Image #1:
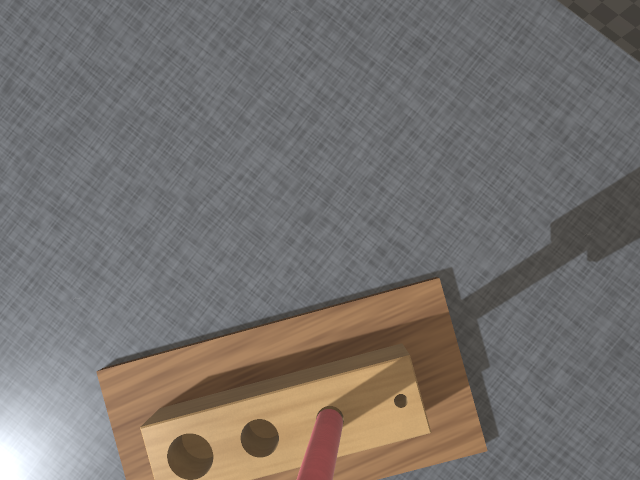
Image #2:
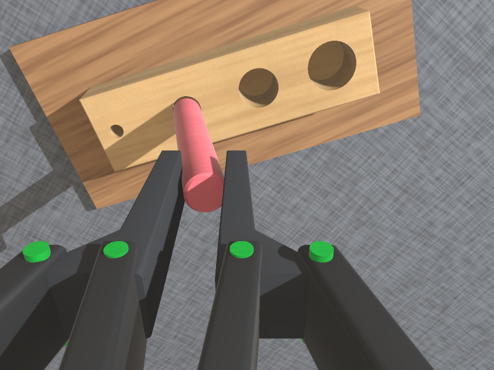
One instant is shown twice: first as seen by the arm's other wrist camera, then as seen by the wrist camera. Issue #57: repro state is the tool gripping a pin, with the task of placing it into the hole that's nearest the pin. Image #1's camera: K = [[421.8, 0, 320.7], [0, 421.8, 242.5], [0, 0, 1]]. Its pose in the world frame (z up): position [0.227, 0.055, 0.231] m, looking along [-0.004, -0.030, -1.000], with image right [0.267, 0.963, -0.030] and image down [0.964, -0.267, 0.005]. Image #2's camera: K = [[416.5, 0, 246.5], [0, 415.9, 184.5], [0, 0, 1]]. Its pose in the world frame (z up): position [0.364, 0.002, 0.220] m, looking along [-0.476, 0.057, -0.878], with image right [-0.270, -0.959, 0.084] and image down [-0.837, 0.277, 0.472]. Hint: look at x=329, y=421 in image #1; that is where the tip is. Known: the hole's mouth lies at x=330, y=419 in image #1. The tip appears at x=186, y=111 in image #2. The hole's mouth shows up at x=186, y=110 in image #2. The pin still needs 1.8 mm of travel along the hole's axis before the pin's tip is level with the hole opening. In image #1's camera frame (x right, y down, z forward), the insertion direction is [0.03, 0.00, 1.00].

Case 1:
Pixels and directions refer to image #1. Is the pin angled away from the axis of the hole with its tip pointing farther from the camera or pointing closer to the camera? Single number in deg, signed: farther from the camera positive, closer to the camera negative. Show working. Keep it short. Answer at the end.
Tip at x=329, y=421
30 mm back along its center line: x=321, y=455
If it were straight, that would be at x=329, y=453
The difference has a component of 3.1 px farther from the camera
At about 2.48 px/mm, that's 3.1 / 2.48 = 1.2 mm
Its rear end leans asin(1.2 / 30) = 2° that way, so its tip points closer to the camera
Final answer: -2

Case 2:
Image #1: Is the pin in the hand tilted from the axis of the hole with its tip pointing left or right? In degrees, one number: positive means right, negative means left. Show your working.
Tip at x=329, y=421
30 mm back along its center line: x=321, y=455
If it were straight, that would be at x=329, y=453
The difference has a component of 8.1 px left
At about 2.49 px/mm, that's 8.1 / 2.49 = 3.3 mm
Its rear end leans asin(3.3 / 30) = 6° that way, so its tip points right
Final answer: 6

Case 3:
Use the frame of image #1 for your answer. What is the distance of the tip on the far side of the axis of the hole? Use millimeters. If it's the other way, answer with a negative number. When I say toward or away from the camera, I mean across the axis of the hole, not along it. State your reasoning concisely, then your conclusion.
Image #1: tip at x=329, y=421, hole at x=330, y=419
Image #2: tip at x=186, y=111, hole at x=186, y=110
Let g be the gap along the axis, d the offset away from image #1's camera, and s the offset to the right in image #1
s ≈ -0.1 mm
In image #1 it looks 0.7 mm out along the axis: 0.39 g + 0.92 d = 0.7
In image #2 it looks 0.6 mm out along the axis: 0.31 g - 0.93 d + 0.17 s = 0.6
Solving: g = 1.9 mm, d = 0.0 mm
Final answer: 0.0
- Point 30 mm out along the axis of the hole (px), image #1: x=329, y=451
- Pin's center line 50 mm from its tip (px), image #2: x=195, y=149
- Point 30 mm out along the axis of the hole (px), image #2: x=183, y=133
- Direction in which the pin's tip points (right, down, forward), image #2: [-0.19, -0.43, 0.88]
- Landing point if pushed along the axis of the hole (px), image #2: x=186, y=110
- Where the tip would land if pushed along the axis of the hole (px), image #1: x=329, y=419

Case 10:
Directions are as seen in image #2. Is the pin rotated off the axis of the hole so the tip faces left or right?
Left

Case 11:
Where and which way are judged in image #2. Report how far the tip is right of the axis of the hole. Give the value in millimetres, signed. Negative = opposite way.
0.1
